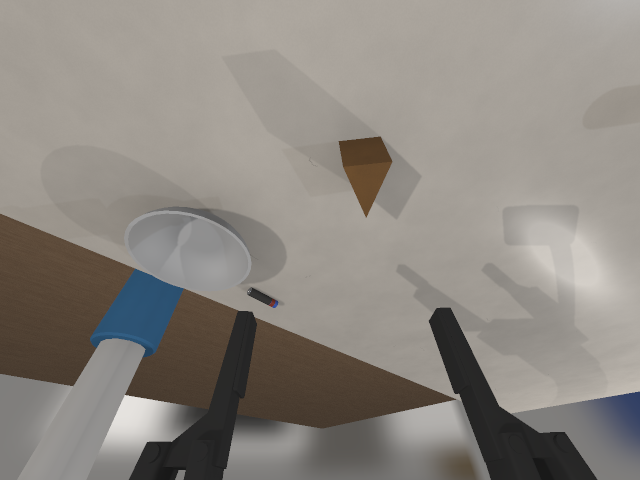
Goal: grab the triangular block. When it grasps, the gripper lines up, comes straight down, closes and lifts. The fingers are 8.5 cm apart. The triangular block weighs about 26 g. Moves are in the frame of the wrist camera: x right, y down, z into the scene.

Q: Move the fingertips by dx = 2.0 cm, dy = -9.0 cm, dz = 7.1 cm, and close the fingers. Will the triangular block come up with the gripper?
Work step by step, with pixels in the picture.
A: Open fingertips: [305, 169] and [417, 168]
Their height above the table: 1.5 cm
Way in: clear.
The fingers overlap it by 2.5 cm from their tips.
Width at the pads: 2.3 cm
Once gripped, the pads press on it about 20° from head-on.
Weight: about 26 g
Center of mass: [362, 169], 0.2 cm horizontally from the middle of where it's gripped
The pads can hold that.
Answer: Yes

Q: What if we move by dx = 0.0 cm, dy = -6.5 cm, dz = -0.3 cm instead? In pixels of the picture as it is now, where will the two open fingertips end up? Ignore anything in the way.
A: [253, 179] and [434, 177]

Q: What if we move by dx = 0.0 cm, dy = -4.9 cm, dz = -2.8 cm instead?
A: [235, 208] and [465, 204]

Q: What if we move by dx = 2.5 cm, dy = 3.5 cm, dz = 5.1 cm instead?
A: [311, 345] and [435, 342]

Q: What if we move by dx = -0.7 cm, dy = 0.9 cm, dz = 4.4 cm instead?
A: [262, 311] and [391, 308]

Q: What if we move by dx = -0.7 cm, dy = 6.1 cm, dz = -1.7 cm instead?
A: [226, 479] and [432, 474]

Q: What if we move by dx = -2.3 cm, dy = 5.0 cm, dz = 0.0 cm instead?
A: [206, 423] and [383, 418]

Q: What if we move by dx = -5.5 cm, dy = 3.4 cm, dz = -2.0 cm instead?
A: [105, 417] and [317, 413]
